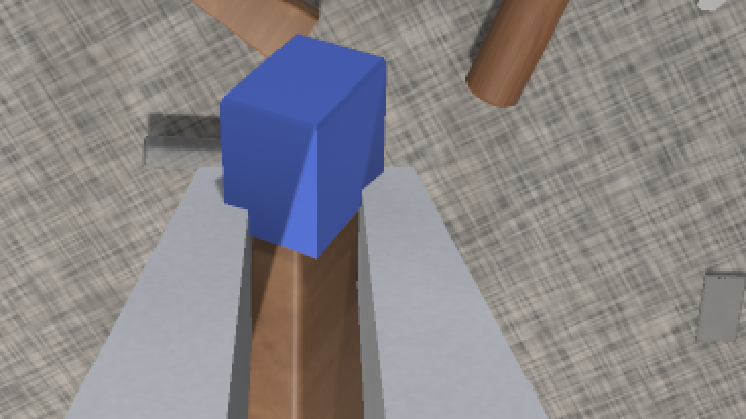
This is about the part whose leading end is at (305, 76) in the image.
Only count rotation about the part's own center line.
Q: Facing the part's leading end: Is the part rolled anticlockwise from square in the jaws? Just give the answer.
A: No
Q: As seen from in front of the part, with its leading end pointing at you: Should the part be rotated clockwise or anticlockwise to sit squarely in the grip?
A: Anticlockwise
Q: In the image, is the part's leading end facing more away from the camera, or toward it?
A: Toward
